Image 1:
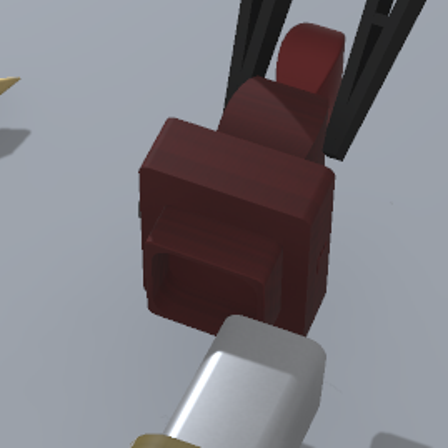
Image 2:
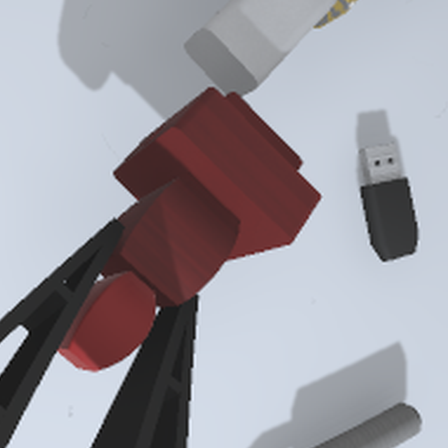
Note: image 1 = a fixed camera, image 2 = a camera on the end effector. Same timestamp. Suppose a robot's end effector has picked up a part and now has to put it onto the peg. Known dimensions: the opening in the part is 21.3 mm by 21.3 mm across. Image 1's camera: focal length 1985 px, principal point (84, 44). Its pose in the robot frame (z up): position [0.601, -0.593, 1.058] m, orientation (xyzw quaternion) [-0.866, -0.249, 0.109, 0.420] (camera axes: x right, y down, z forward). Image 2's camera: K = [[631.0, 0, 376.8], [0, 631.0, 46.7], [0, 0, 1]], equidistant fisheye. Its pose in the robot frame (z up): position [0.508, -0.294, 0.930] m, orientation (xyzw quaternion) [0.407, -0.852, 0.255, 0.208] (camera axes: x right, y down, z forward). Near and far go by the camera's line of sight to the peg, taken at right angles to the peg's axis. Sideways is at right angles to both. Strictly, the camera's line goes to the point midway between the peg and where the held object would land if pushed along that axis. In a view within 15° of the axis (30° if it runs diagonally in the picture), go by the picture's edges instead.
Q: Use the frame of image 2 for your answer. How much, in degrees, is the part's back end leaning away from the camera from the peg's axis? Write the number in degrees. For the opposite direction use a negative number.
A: -11
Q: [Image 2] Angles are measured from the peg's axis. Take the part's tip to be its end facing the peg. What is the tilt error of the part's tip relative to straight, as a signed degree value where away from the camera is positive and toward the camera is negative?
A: +11°
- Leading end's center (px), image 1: (203, 297)
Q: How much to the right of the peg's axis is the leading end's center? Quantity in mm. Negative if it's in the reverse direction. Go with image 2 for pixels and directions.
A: 17
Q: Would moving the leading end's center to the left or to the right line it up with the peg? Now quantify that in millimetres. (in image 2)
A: Left, 17 mm
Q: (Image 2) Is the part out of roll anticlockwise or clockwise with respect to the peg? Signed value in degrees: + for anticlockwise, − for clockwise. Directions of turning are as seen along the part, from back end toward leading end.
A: 1
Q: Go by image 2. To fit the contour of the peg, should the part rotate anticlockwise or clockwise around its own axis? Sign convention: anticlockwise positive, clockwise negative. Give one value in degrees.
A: -1
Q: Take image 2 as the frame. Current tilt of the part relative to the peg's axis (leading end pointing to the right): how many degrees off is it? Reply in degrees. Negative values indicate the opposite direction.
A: -1
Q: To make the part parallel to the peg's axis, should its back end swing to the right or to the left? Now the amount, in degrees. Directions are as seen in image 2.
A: Left, 1°
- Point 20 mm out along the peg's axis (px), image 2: (166, 120)
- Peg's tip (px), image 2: (219, 65)
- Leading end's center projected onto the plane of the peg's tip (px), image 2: (268, 114)
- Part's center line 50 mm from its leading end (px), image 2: (120, 298)
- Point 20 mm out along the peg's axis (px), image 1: (308, 293)
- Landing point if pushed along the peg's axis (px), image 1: (184, 330)
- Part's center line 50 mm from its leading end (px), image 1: (297, 108)
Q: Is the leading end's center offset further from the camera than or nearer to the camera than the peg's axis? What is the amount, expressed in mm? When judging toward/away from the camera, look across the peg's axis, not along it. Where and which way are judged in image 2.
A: Further, 1 mm
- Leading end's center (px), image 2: (245, 140)
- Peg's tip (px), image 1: (272, 364)
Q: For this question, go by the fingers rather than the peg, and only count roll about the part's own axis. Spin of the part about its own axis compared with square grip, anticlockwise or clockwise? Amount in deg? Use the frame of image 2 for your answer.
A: Anticlockwise, 1°
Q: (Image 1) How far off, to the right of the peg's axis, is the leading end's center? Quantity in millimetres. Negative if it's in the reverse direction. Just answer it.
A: -17
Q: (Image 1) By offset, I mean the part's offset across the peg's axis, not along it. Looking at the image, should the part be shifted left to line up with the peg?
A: No
